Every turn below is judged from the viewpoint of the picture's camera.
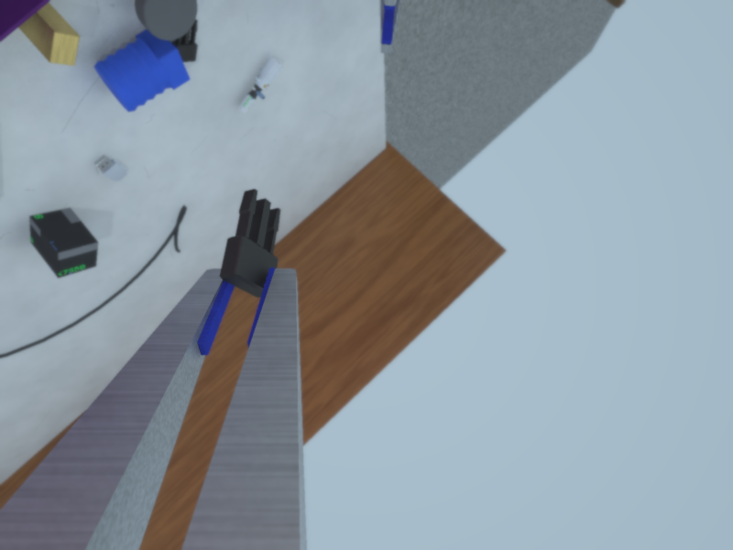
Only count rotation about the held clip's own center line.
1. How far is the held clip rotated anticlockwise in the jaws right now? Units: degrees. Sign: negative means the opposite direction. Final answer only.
+27
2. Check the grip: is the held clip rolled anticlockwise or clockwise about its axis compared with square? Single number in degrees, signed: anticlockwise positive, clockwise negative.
+27
